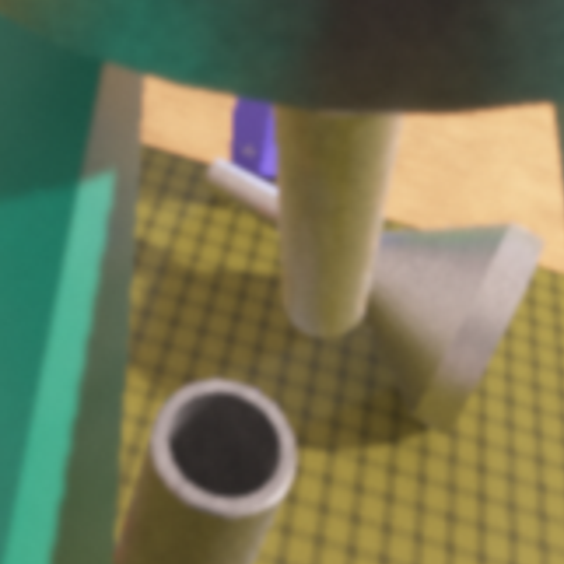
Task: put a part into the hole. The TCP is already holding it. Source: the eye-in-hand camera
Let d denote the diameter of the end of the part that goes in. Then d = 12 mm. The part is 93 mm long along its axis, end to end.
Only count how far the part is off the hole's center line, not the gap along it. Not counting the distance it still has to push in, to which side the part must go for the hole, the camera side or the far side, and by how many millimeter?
To the camera side, 1.5 mm.
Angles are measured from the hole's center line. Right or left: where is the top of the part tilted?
left
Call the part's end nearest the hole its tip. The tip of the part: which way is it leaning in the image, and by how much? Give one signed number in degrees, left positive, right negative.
-8°
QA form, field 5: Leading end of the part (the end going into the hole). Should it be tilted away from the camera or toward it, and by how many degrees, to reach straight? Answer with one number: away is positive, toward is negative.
-20°
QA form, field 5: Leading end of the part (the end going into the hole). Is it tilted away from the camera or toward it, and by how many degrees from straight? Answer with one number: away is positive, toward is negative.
20°
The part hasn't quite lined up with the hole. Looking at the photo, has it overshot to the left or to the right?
It has overshot to the right.
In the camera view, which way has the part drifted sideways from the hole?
To the right
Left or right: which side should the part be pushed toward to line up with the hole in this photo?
left
